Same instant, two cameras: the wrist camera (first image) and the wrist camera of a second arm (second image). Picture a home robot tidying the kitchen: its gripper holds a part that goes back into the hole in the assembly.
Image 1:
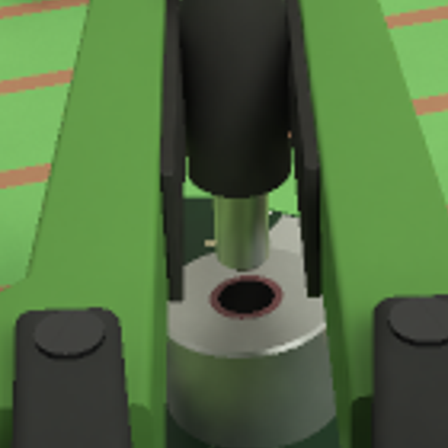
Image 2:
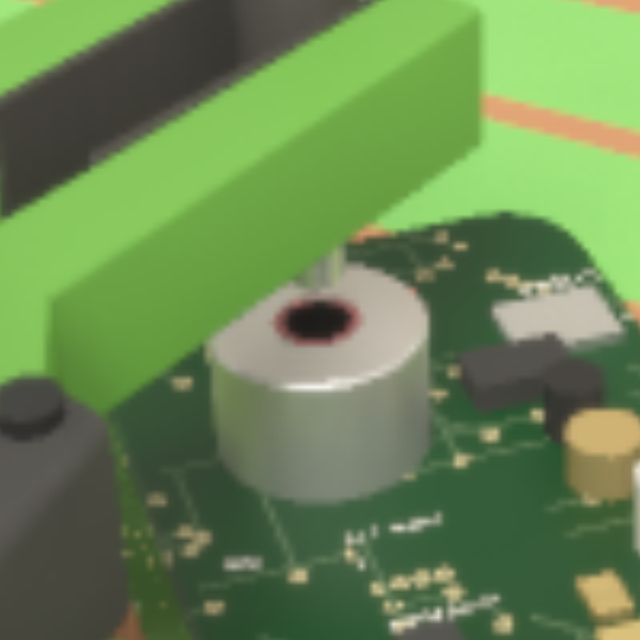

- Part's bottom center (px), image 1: [243, 260]
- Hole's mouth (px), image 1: [246, 296]
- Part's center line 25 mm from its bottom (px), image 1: [233, 44]
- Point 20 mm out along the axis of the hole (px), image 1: [229, 128]
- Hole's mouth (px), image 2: [317, 321]
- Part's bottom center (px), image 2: [314, 276]
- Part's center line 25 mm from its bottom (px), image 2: [299, 23]
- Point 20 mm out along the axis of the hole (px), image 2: [302, 118]
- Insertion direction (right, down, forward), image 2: [0.06, 0.88, 0.47]
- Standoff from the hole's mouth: 4.5 mm
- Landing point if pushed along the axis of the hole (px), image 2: [317, 321]
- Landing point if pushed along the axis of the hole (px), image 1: [246, 296]

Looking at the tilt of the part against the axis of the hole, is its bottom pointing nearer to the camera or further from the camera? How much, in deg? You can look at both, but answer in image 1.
Further, 2°

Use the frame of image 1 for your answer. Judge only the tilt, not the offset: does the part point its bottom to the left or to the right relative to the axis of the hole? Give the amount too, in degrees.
Left, 2°
